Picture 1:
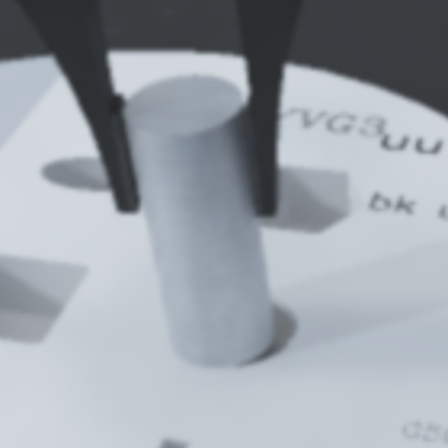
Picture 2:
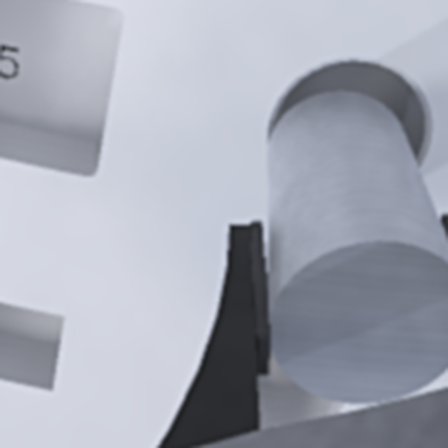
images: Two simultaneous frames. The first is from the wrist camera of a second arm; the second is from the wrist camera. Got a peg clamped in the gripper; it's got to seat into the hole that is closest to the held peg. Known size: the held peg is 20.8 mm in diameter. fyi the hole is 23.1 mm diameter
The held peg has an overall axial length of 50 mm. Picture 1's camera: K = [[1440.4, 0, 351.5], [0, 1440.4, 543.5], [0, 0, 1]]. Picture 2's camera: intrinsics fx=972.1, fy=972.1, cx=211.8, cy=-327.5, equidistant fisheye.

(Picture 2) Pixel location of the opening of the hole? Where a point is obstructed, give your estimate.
(350, 134)
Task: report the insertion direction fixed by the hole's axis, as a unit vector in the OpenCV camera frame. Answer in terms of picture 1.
[0.03, 0.70, 0.71]
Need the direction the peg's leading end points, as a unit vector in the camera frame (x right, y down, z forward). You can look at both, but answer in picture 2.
[0.05, 0.11, 0.99]
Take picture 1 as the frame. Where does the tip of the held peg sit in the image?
(222, 334)
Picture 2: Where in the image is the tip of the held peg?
(337, 155)
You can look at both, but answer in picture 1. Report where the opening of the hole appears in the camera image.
(235, 327)
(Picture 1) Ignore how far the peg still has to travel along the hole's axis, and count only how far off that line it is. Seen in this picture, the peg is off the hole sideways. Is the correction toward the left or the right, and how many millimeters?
Toward the right, 2.6 mm
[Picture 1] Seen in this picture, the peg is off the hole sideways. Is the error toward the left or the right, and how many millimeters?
Toward the left, 2.6 mm
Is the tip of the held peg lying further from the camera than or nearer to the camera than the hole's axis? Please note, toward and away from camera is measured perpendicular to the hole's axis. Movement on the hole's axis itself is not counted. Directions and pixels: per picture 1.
nearer
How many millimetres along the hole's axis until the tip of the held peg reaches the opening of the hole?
0.6 mm
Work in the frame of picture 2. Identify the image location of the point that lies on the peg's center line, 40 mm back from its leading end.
(363, 283)
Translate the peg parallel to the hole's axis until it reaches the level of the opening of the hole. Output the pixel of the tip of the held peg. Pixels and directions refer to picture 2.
(336, 154)
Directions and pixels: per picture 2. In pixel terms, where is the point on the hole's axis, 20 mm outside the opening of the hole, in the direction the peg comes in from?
(370, 186)
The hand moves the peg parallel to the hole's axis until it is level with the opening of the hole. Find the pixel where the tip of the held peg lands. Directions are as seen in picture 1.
(222, 337)
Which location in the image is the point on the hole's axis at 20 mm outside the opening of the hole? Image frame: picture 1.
(225, 242)
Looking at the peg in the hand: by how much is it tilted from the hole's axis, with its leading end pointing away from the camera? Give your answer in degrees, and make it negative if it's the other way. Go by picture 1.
0
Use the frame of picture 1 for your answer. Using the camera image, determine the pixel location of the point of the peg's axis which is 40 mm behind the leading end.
(191, 153)
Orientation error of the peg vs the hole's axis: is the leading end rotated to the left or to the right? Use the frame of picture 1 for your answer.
right
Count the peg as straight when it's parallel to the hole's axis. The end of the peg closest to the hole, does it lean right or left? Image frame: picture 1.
It leans right.
